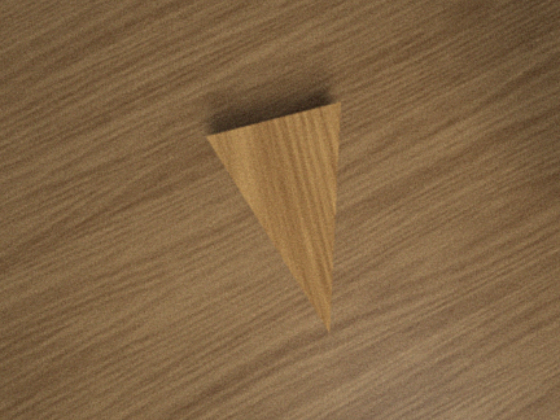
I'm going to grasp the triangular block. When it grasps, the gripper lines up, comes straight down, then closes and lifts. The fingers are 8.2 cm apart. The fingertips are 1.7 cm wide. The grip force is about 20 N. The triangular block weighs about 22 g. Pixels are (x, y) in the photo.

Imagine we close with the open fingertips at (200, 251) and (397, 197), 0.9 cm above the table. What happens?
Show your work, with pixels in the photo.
Way in: clear.
The fingers overlap it by 0.6 cm from their tips.
Width at the pads: 3.1 cm
Once gripped, the pads press on it about 20° from head-on.
Weight: about 22 g
Center of mass: (292, 189), 1.4 cm horizontally from the middle of where it's gripped
The pads can hold that.
Answer: It's held firmly, and lifts cleanly.
